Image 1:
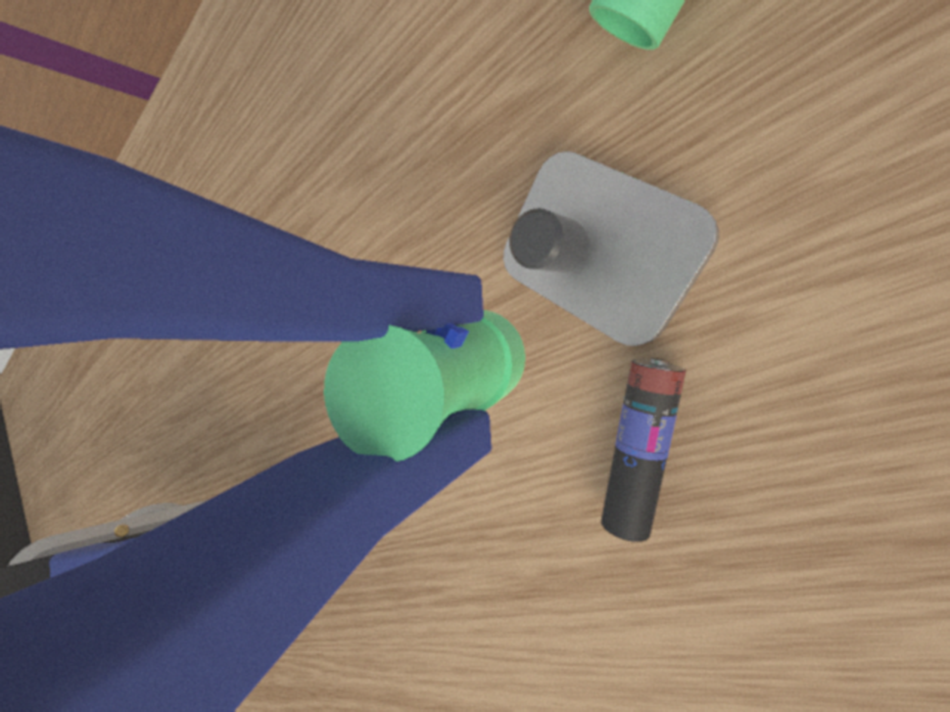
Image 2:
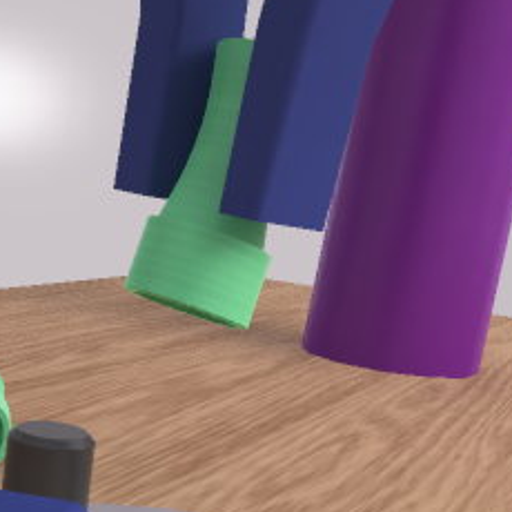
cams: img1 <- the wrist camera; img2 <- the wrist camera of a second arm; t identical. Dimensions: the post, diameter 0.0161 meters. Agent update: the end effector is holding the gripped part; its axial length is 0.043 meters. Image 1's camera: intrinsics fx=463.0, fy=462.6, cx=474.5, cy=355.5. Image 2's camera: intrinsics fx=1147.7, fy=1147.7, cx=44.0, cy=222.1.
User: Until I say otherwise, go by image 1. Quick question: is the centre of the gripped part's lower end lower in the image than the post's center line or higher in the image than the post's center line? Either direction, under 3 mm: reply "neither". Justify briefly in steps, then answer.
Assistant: Leading end at x=479, y=356, post at x=532, y=238
Gap along the axis ≈ 27.4 mm
Pushed straight on, it lands at x=536, y=347
Its miss has a component of 108.4 px toward the bottom of the picture
Scale that way ≈ 3.76 px/mm
Offset = 108.4 / 3.76 = 28.8 mm
Answer: Lower
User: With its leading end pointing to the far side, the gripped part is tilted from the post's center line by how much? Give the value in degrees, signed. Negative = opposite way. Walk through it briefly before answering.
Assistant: Leading end at x=479, y=356
30 mm back along its center line: x=422, y=378
If it were straight, that would be at x=380, y=372
The difference has a component of 37.6 px to the near side
At about 4.51 px/mm, that's 37.6 / 4.51 = 8.3 mm
Its tail end leans asin(8.3 / 30) = 16° that way, so its leading end points to the far side
Answer: +16
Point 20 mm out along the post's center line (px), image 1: x=492, y=228
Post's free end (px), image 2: x=52, y=429
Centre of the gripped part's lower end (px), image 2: x=184, y=309
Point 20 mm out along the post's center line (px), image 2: x=64, y=321
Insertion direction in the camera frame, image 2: [-0.11, 0.99, 0.06]
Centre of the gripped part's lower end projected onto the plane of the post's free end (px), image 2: x=164, y=475
